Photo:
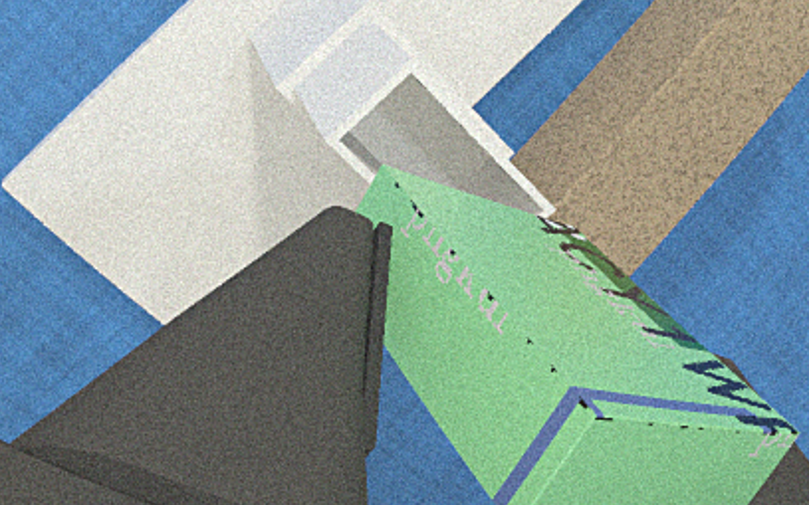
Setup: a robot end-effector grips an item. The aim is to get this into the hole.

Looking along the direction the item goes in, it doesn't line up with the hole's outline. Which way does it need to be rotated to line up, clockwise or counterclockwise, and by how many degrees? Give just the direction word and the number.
clockwise 20
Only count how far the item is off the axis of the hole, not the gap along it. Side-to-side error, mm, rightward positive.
-6.4 mm
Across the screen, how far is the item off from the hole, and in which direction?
6.4 mm to the left
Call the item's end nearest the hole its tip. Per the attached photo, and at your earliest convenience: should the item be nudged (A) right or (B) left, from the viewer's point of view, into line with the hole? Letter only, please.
A
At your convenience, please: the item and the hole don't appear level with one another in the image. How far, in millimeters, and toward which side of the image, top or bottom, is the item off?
Toward the top, 2.4 mm
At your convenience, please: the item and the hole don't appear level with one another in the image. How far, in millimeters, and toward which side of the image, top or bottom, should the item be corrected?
Toward the bottom, 2.4 mm
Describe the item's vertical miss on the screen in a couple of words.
Too far up
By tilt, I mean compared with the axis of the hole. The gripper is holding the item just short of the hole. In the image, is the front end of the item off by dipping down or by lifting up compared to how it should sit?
up
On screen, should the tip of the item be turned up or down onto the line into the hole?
down
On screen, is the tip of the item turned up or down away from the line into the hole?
up
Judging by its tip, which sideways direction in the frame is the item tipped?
Left
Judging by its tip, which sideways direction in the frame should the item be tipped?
Right
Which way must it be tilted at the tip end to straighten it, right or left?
right
